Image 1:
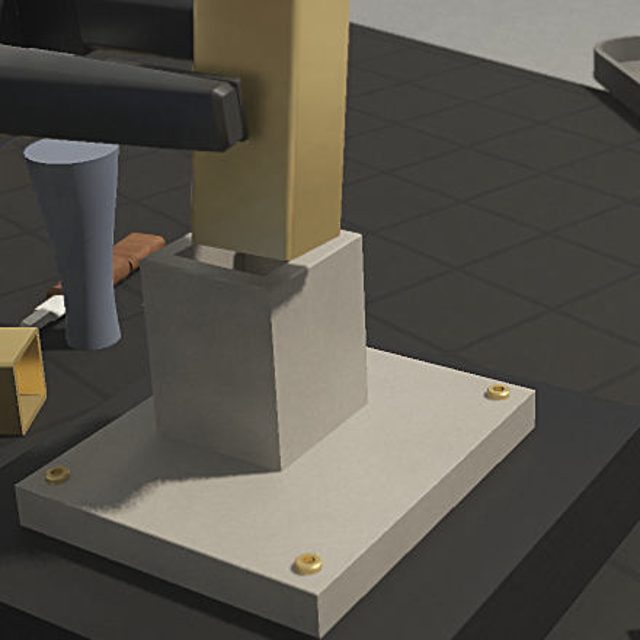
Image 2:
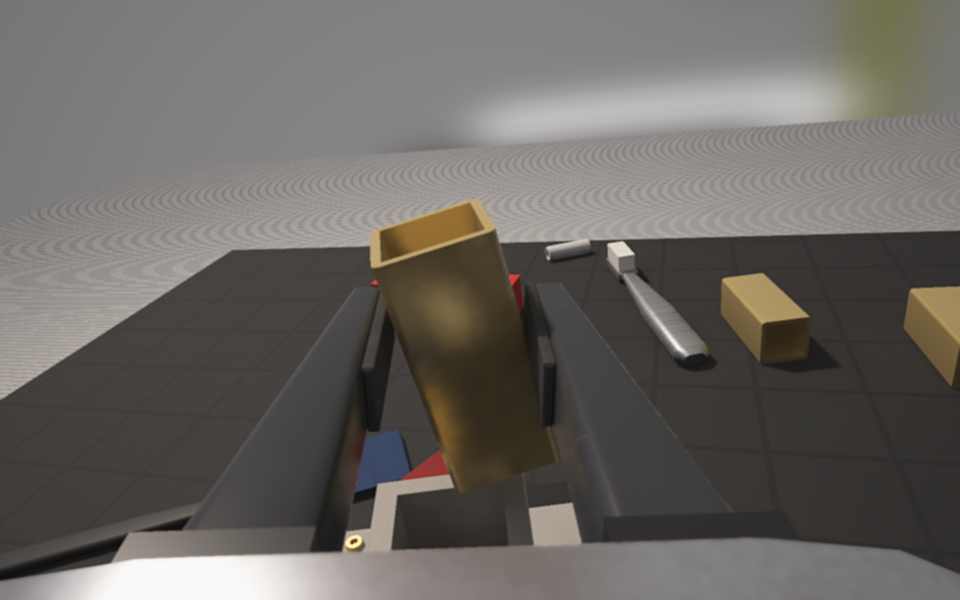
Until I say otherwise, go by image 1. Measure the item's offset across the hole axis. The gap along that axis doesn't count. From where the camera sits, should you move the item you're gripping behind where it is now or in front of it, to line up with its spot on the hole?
Behind
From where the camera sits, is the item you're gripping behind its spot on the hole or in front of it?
In front
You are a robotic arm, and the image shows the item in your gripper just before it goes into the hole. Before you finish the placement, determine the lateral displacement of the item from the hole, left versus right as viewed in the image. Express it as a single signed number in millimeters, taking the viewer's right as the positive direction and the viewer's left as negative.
+2.7 mm
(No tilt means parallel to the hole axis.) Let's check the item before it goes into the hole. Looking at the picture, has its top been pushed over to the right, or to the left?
Right
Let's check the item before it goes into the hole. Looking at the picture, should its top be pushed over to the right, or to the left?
Left
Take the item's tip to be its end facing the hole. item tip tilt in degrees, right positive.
-5
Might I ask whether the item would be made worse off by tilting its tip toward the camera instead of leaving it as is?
Yes
